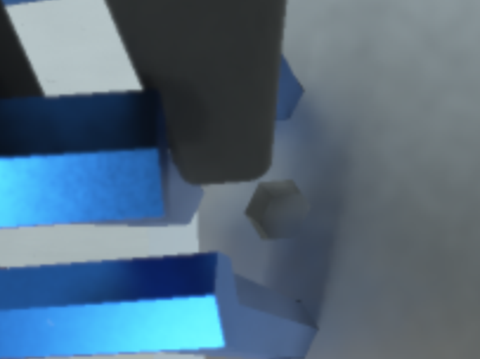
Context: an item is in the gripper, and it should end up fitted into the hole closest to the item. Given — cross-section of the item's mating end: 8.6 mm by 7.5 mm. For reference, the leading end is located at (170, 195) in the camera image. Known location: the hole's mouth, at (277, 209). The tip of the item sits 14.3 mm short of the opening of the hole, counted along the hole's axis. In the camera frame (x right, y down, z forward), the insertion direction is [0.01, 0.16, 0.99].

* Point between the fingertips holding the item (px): (125, 166)
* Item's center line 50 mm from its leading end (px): (118, 171)
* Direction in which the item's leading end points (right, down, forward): [-0.20, 0.02, 0.98]
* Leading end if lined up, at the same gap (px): (256, 190)
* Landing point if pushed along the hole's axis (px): (199, 213)

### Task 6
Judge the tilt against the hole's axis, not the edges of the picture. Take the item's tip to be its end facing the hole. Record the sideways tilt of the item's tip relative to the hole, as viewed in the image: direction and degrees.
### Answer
Left, 12°

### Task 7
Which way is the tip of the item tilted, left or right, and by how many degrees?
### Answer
Left, 12 degrees

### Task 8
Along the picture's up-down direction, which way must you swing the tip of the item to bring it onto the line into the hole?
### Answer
Downward
